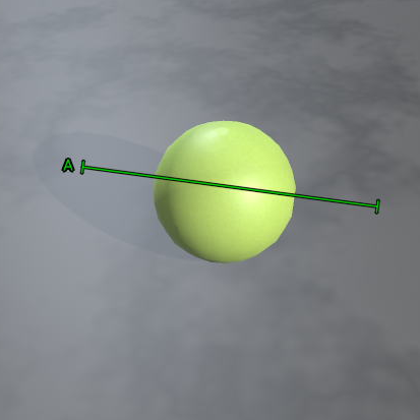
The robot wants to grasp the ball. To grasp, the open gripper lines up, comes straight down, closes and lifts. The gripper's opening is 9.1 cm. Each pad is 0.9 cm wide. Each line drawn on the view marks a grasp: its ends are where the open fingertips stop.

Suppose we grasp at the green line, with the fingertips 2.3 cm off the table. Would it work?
Yes
